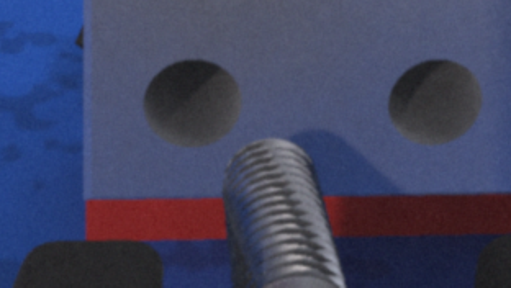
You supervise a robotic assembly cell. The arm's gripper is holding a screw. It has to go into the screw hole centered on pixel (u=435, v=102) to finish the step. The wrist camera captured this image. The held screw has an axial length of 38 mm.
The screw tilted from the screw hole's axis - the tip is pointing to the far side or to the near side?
far side

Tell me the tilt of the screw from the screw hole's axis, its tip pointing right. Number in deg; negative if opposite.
-2

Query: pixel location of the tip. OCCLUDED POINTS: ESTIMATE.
[269, 179]

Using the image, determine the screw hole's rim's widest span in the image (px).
95

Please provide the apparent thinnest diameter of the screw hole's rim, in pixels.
84

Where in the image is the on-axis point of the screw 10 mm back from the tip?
[282, 250]

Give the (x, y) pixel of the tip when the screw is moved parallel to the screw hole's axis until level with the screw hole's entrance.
[260, 114]
